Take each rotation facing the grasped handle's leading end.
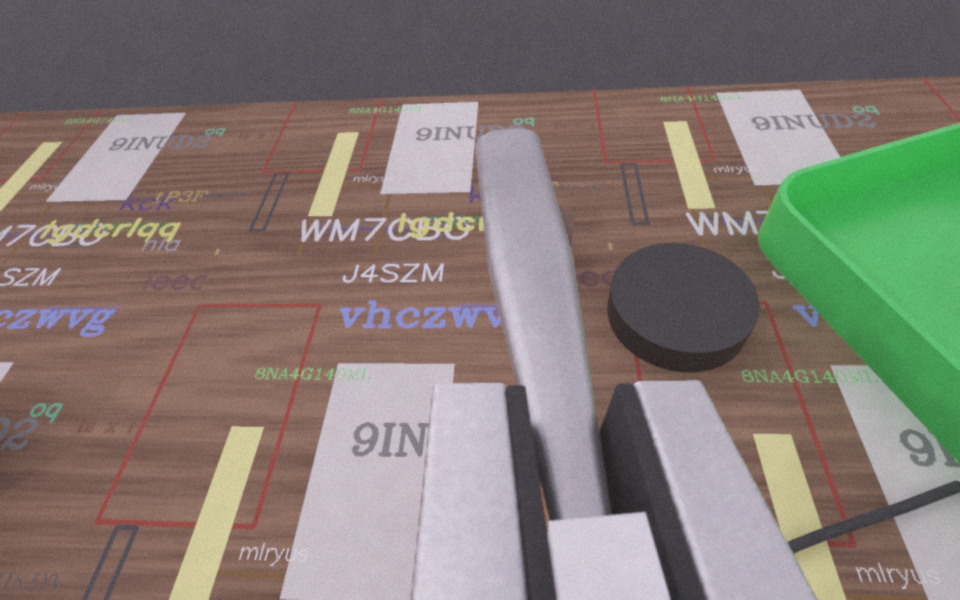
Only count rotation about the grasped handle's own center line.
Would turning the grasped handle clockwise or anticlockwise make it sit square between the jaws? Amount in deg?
8° anticlockwise
